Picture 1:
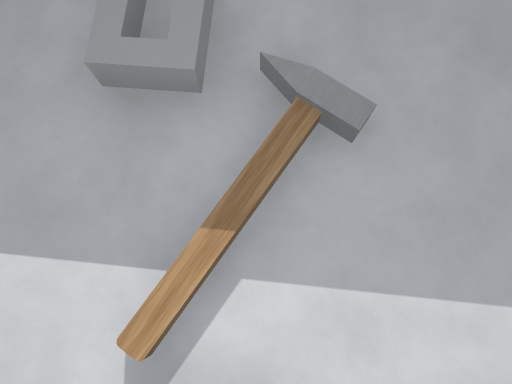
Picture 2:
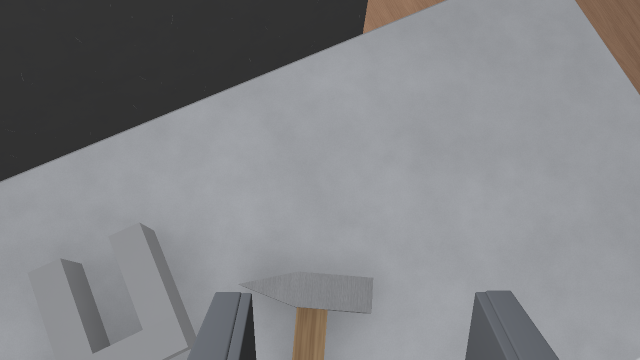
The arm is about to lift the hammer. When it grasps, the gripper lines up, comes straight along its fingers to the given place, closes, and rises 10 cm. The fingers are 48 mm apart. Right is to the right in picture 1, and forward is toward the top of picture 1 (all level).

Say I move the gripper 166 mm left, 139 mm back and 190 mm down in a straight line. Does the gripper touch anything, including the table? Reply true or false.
false
